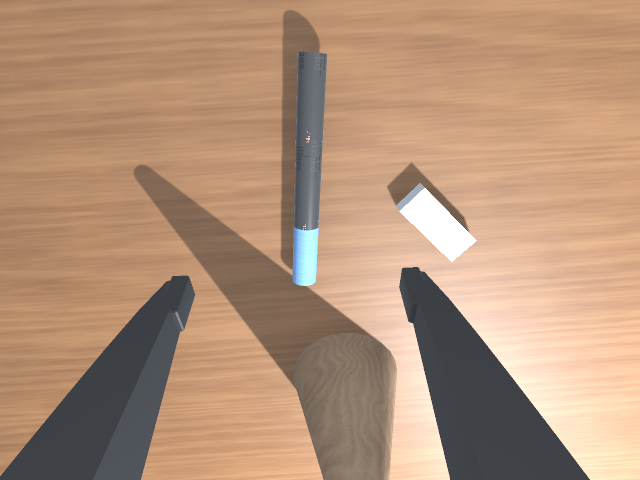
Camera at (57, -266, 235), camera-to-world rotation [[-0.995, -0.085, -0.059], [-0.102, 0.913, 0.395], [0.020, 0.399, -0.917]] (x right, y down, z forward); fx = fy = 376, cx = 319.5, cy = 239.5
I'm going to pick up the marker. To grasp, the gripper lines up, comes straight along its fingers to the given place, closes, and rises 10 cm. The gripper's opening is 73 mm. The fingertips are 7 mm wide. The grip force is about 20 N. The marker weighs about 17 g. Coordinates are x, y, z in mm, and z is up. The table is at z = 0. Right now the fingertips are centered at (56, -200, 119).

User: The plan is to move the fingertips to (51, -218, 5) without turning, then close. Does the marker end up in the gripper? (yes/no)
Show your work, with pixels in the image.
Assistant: Open fingertips: (252, 165) and (372, 161)
Their height above the table: 5 mm
Way in: clear.
The fingers overlap it by 12 mm from their tips.
Width at the pads: 16 mm
Once gripped, the pads press on it about 5° from head-on.
Weight: about 17 g
Center of mass: (307, 180)
The pads can hold that.
Answer: yes

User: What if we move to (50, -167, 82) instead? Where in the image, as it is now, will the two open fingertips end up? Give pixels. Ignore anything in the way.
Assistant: (229, 307) and (382, 301)

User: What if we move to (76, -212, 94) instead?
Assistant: (158, 221) and (341, 215)
